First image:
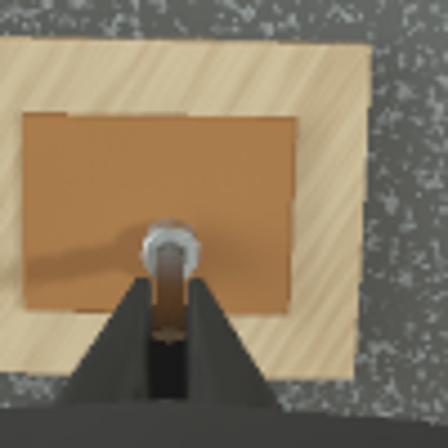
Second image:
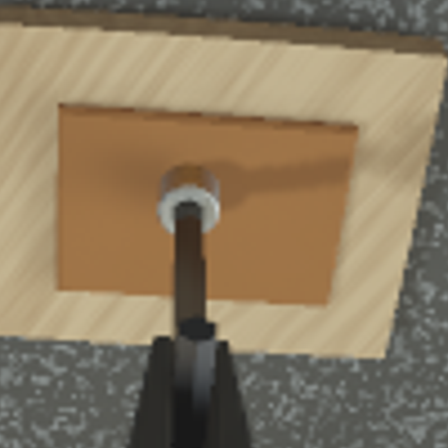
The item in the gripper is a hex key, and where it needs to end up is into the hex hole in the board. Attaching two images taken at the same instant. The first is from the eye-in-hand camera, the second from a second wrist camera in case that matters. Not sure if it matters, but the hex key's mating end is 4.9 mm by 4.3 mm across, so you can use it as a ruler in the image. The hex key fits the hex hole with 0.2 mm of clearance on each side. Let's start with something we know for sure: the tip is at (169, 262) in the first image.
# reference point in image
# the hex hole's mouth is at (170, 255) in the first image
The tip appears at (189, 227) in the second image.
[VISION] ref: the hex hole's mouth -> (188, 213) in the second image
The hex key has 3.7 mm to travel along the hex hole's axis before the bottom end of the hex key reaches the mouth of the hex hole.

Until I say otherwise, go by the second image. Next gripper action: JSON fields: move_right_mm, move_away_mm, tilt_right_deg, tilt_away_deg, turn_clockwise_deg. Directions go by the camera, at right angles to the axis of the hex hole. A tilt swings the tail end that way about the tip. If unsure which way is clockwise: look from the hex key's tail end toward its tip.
{"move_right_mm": -0.1, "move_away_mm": 0.0, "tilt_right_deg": 0, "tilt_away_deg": 0, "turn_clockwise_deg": 0}
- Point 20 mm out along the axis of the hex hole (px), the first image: (170, 291)
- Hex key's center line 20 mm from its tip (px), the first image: (169, 299)
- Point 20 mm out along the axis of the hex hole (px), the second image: (187, 294)
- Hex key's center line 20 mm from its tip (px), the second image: (188, 310)
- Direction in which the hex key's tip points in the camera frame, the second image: [0.01, -0.55, 0.83]
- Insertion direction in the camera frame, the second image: [0.01, -0.55, 0.83]
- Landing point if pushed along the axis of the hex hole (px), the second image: (189, 213)
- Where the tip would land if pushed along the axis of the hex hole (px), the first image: (169, 256)
